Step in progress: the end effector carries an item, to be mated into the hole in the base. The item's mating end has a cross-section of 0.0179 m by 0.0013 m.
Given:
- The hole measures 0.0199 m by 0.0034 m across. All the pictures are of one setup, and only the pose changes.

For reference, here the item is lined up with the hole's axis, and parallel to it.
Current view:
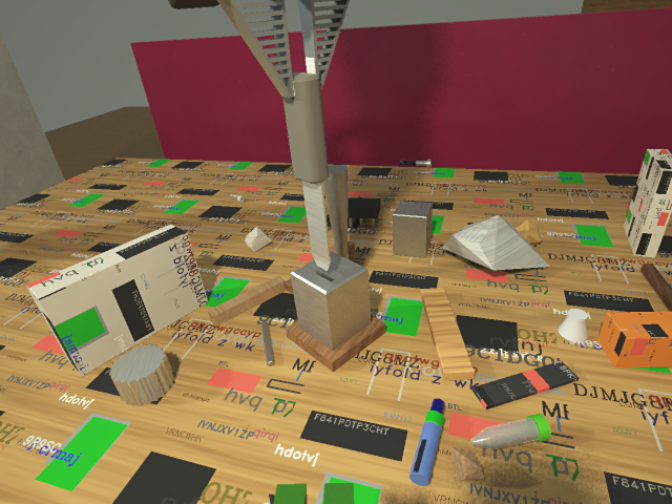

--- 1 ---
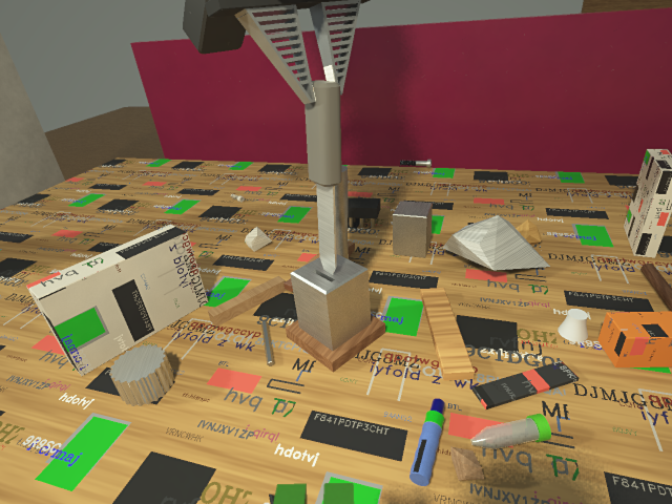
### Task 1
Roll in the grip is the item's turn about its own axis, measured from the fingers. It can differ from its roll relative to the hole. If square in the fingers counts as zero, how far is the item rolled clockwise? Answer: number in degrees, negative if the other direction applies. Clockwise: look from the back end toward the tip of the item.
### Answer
6.5
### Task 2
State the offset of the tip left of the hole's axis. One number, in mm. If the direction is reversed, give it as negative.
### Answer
-3.7
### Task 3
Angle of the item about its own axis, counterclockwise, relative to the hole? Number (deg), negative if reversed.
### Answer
-6.5
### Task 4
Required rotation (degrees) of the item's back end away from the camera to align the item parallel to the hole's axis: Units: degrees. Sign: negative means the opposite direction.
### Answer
-3.3
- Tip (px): (328, 272)
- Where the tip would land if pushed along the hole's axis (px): (328, 272)
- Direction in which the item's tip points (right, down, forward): [0.01, 0.89, 0.46]

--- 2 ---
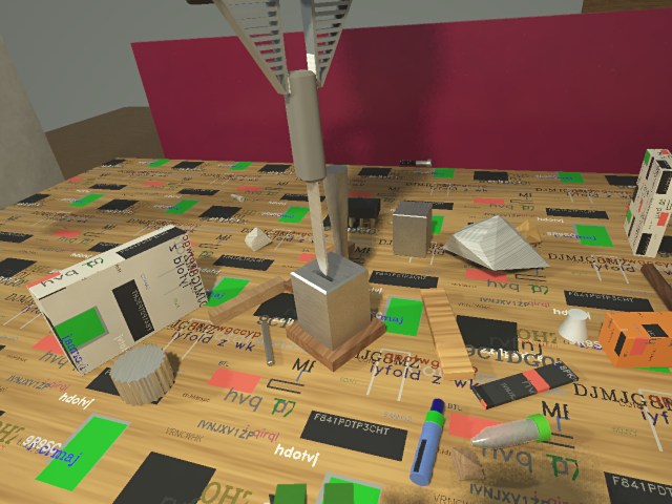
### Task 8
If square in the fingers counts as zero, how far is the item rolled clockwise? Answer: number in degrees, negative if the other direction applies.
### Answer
11.4
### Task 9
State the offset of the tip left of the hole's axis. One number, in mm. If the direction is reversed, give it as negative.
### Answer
-0.3
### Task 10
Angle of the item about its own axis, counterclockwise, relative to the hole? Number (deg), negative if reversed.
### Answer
-18.6
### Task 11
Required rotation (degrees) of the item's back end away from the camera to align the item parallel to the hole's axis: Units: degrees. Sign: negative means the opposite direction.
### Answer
-3.7
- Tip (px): (323, 272)
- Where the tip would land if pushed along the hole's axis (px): (324, 282)
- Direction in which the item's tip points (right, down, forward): [0.09, 0.88, 0.46]

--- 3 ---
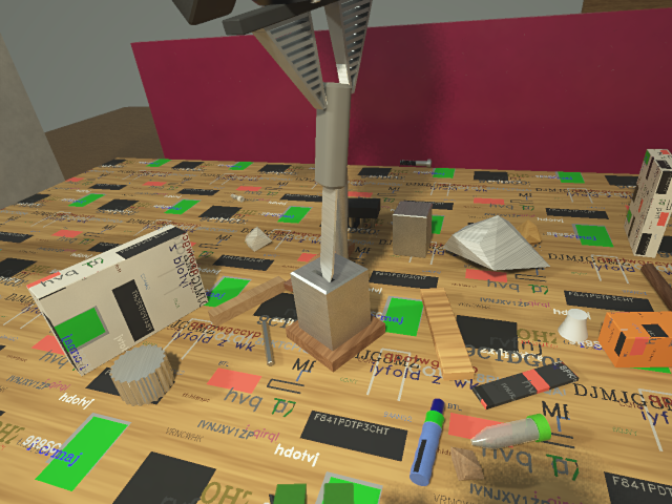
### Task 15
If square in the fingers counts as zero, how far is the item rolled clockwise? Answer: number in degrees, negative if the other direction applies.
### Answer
20.0
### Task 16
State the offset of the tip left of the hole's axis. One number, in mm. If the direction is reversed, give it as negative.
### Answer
-1.7
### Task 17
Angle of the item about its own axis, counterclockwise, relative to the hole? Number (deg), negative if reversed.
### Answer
-16.4
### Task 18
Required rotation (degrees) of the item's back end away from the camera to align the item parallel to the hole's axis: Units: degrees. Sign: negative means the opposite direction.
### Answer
-7.3
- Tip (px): (326, 279)
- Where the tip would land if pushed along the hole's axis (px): (326, 280)
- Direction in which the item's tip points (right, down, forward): [-0.05, 0.92, 0.39]

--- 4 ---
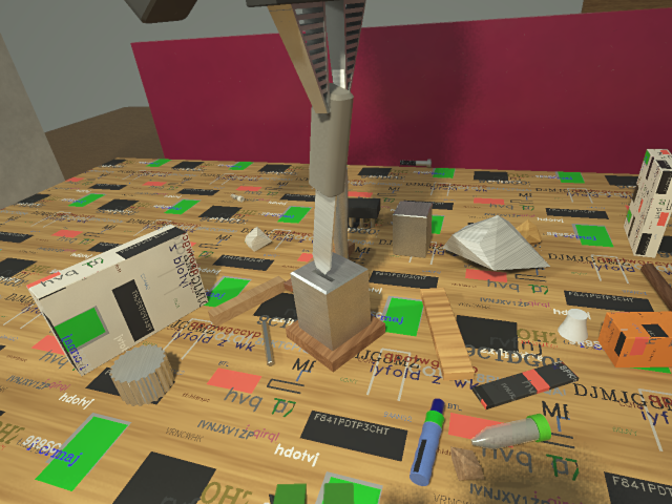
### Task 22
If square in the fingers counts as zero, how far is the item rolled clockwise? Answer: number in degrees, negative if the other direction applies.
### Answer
25.1
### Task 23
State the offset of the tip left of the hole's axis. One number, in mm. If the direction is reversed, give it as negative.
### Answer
1.1
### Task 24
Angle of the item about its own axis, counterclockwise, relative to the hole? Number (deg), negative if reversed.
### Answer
-2.9
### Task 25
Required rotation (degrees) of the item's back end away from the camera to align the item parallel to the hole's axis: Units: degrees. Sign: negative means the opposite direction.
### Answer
9.0
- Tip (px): (320, 270)
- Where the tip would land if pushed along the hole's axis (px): (321, 274)
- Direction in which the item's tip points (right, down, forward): [-0.09, 0.77, 0.63]

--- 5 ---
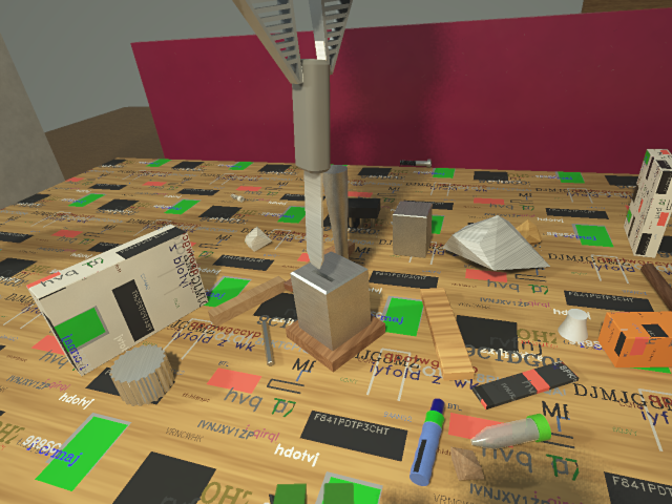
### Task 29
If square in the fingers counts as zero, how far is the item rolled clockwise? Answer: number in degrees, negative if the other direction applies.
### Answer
7.2
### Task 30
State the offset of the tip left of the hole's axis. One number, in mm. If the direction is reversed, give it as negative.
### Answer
4.4
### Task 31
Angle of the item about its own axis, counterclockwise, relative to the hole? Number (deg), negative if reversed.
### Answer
-7.1
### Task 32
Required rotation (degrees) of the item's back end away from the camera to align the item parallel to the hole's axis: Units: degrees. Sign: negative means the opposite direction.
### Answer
-3.8
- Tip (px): (315, 266)
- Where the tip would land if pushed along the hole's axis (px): (317, 283)
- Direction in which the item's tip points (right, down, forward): [-0.01, 0.89, 0.45]

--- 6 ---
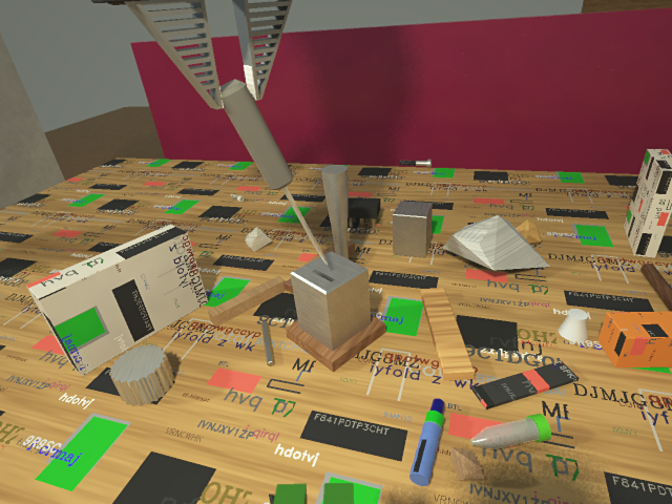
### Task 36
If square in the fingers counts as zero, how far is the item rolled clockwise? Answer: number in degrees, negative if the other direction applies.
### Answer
22.0
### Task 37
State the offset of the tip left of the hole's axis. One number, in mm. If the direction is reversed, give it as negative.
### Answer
-1.9
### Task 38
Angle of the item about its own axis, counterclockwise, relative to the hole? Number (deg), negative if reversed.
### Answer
-20.9
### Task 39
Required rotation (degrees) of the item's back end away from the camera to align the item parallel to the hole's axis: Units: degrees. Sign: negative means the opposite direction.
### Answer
5.1
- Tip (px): (324, 261)
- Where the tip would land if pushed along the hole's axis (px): (326, 275)
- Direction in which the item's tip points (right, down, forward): [0.37, 0.73, 0.58]

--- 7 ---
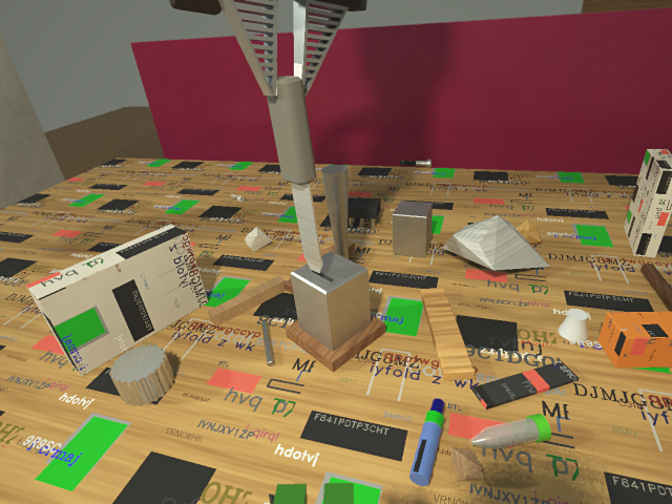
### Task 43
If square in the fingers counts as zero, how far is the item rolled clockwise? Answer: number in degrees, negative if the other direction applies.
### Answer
0.6
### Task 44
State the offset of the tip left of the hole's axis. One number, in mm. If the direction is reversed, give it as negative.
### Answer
5.1
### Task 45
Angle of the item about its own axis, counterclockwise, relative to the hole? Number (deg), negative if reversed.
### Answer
0.0
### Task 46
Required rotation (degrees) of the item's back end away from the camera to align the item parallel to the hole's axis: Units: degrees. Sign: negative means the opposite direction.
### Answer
-2.5
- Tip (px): (314, 270)
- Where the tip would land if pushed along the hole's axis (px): (315, 276)
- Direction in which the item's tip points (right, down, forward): [0.11, 0.87, 0.48]
